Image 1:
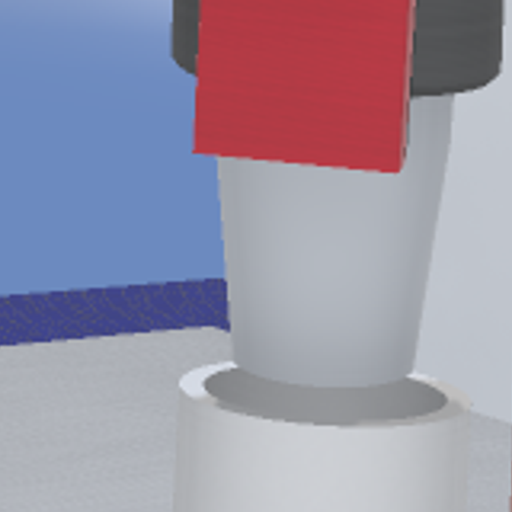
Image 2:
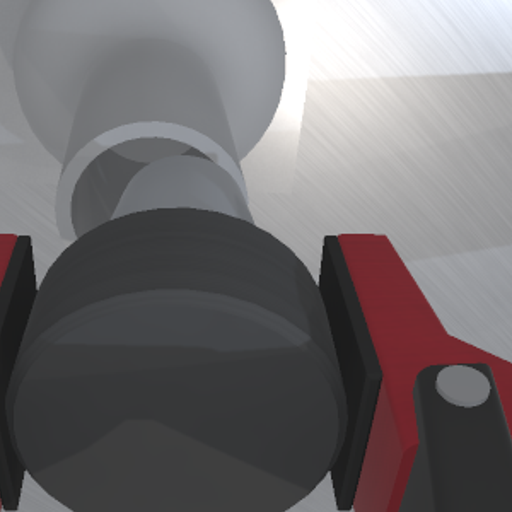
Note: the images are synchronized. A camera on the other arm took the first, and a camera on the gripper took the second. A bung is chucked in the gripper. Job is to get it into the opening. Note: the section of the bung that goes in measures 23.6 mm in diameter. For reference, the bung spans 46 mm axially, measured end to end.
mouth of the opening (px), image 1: (324, 390)
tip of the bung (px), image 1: (322, 361)
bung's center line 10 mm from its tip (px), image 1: (326, 262)
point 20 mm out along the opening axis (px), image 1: (335, 188)
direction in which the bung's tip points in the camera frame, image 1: [-0.04, 1.00, 0.04]
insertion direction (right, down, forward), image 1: [-0.05, 1.00, -0.02]
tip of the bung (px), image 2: (183, 213)
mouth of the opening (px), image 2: (151, 212)
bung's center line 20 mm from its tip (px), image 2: (180, 288)
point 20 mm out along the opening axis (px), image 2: (153, 287)
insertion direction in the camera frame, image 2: [-0.04, -0.49, 0.87]
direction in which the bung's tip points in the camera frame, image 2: [0.02, -0.49, 0.87]
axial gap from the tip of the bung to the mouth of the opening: 1.9 mm
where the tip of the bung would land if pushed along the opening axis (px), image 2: (182, 207)
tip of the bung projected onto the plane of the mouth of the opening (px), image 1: (321, 380)

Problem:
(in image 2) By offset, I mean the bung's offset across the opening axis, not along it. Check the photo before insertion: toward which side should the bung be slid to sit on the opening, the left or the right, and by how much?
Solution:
The left, 4.6 mm

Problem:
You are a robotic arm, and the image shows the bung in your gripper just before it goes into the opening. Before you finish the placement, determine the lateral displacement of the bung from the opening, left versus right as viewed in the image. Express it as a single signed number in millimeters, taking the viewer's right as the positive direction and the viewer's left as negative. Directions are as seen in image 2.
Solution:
+4.6 mm

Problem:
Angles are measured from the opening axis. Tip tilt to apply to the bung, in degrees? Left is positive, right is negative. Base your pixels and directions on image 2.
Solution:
+3°

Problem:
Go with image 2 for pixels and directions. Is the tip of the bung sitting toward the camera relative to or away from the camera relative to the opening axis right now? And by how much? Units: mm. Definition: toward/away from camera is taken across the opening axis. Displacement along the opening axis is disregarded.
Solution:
toward, 0.6 mm

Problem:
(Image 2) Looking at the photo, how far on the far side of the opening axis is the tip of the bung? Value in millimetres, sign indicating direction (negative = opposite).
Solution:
-0.6

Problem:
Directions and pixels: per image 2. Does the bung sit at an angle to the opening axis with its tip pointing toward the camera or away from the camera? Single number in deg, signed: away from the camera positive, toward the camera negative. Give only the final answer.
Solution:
0
